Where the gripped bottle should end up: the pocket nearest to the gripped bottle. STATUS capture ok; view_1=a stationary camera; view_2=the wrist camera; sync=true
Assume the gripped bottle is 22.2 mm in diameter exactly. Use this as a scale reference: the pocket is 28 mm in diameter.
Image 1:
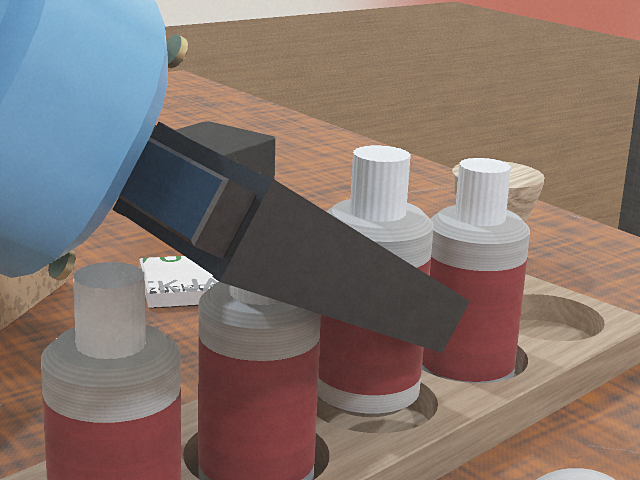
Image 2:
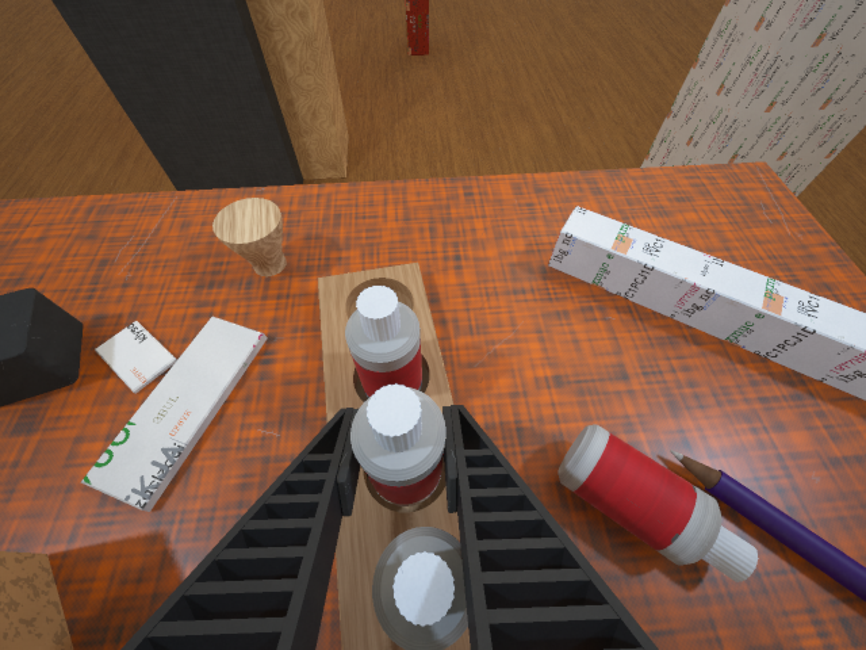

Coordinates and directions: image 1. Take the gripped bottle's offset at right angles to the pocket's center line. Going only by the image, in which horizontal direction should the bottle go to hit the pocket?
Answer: Rightward

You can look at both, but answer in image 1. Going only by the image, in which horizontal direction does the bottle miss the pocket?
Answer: Leftward

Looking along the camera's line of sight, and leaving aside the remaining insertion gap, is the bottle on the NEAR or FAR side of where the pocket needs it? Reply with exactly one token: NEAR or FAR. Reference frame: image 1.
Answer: NEAR
